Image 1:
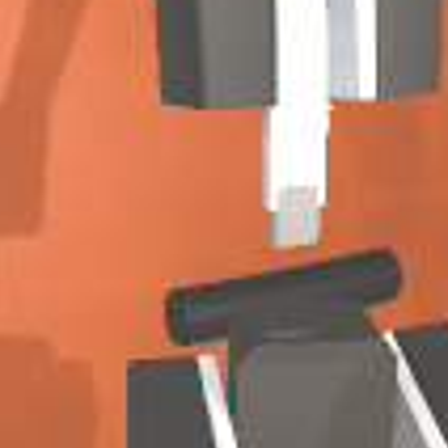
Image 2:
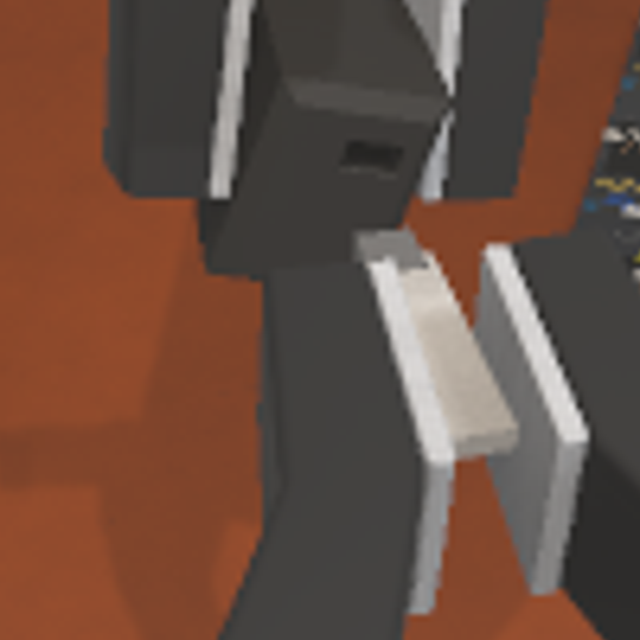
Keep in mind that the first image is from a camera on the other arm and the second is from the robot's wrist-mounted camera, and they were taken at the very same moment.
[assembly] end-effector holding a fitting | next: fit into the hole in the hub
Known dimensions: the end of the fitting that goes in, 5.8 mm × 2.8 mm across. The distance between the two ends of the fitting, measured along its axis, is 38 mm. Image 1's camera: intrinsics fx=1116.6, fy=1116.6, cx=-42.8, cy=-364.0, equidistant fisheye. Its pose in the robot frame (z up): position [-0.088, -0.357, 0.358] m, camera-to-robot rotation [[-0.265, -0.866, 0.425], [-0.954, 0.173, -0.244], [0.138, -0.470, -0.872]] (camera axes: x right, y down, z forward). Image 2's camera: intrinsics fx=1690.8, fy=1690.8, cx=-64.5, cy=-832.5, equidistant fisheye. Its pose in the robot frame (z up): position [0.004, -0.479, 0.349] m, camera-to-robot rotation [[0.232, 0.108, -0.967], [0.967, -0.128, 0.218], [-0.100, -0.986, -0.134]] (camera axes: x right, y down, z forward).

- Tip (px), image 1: x=293, y=243
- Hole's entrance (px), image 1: x=292, y=333
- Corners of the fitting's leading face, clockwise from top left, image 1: x=269, y=243, x=309, y=238, x=317, y=243, x=276, y=248
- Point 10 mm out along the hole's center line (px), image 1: x=294, y=261
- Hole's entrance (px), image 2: x=373, y=158
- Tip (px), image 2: x=382, y=241
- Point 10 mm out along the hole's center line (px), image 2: x=389, y=208
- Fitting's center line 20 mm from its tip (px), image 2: x=426, y=341
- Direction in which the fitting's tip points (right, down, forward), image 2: [0.03, 0.09, 1.00]
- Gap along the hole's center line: 12 mm
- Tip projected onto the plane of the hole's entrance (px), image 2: x=362, y=181
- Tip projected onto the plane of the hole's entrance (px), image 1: x=290, y=327
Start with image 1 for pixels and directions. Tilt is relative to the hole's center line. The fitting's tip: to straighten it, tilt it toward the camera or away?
Toward, by 6°.
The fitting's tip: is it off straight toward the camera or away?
Away, by 6°.
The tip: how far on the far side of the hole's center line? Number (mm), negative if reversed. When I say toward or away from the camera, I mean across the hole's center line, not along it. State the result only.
3
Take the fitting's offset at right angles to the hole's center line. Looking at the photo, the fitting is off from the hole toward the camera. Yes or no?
No
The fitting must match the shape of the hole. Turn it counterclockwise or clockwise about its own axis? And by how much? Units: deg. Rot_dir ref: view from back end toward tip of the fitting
Unclear from this view: probably between 44 degrees clockwise and 11 degrees clockwise. I'd look again from closer, or from another side.
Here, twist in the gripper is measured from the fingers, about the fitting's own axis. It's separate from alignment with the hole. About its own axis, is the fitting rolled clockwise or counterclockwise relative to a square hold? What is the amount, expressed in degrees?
Hard to tell from this view: probably between 25 degrees clockwise and 7 degrees counterclockwise. A closer look or another angle would help.
